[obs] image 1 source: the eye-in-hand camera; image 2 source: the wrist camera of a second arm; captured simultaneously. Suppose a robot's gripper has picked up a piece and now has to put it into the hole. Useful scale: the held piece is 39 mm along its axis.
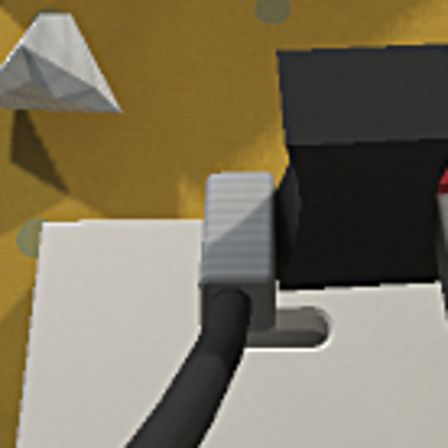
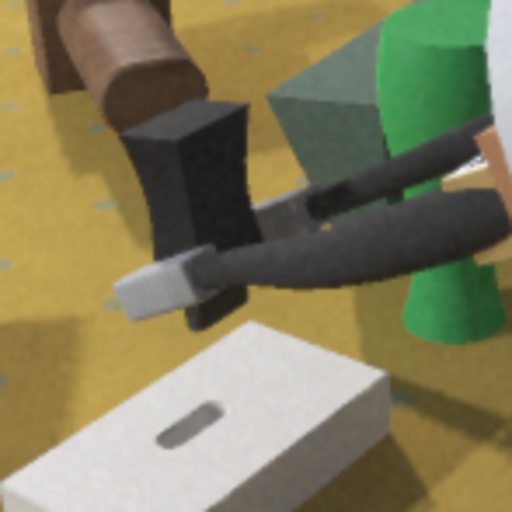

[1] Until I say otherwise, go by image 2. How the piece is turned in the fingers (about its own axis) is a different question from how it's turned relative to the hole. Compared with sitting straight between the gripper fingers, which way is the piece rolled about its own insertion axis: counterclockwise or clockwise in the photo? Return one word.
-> counterclockwise
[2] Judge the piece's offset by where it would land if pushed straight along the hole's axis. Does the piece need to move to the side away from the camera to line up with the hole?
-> No
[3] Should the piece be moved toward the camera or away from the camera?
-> toward the camera
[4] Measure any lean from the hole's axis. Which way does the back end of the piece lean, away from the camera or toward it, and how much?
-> Away from the camera, 6 degrees.
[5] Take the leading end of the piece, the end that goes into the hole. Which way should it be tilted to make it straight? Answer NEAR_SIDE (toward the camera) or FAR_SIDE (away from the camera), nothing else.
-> FAR_SIDE
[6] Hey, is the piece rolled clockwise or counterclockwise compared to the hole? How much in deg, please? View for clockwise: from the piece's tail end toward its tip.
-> 4° counterclockwise
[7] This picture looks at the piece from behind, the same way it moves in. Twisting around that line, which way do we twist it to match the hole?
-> Clockwise.
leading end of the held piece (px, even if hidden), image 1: [351, 268]
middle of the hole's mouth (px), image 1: [270, 329]
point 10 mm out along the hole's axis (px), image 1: [270, 302]
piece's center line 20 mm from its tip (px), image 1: [360, 185]
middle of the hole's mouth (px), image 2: [192, 423]
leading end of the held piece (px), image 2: [219, 314]
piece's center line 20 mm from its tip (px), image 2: [202, 218]
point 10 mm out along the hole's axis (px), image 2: [188, 381]
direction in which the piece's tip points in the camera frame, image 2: [0.14, 0.89, 0.44]
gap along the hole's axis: 19.3 mm
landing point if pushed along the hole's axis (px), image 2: [227, 396]
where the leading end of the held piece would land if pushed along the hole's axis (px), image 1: [345, 322]
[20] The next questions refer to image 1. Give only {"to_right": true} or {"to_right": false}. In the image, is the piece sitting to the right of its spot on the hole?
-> {"to_right": true}
